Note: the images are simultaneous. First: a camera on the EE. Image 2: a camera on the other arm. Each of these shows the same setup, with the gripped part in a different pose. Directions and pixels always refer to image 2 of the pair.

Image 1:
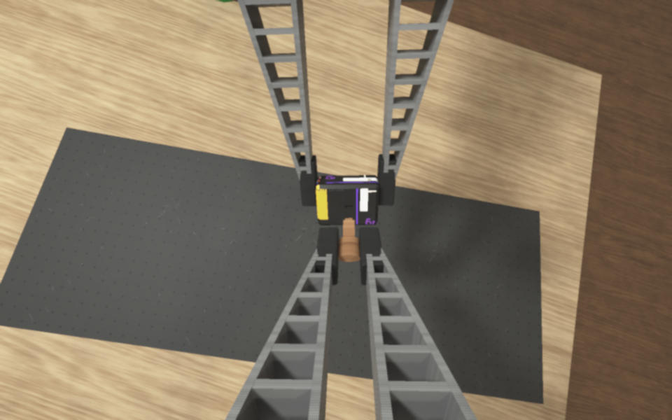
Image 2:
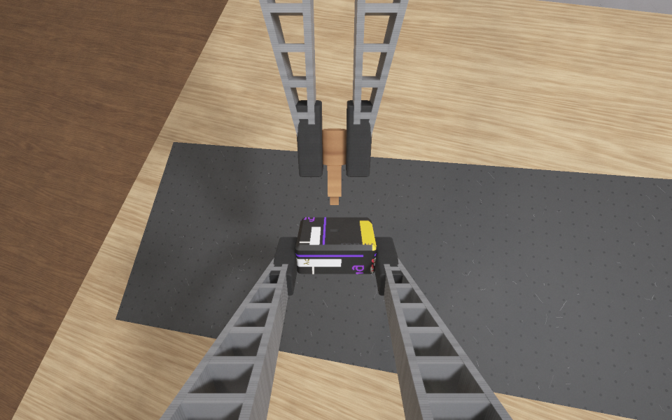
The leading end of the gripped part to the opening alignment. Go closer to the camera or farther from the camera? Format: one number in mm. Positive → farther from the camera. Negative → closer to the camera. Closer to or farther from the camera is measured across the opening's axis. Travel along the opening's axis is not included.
0
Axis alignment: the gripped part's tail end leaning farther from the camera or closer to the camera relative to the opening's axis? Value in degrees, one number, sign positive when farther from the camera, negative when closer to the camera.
0
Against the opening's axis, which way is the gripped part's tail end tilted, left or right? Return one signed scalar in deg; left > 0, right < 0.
0
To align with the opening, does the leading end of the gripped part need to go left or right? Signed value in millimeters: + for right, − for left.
0
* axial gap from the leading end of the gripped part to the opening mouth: 15 mm

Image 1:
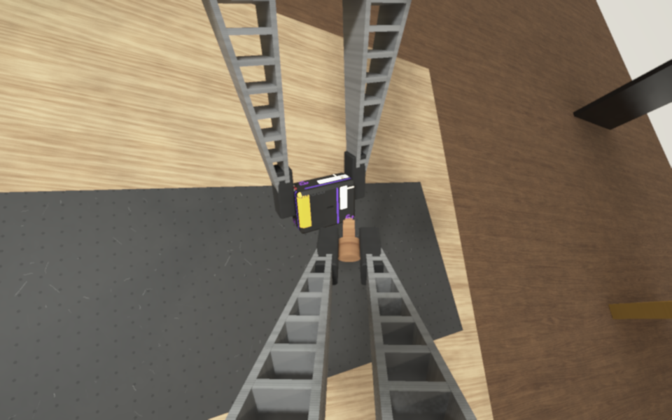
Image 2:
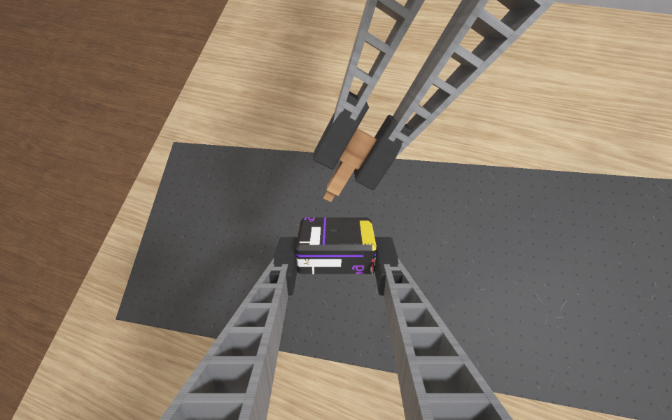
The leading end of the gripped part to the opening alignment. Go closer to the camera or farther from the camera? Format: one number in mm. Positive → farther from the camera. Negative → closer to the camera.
0
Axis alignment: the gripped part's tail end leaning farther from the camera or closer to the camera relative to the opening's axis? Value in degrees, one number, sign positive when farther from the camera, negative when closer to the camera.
-1
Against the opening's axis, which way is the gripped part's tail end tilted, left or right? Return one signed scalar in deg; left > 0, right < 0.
-28
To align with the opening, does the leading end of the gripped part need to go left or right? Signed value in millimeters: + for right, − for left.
+3
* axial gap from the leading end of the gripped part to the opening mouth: 17 mm
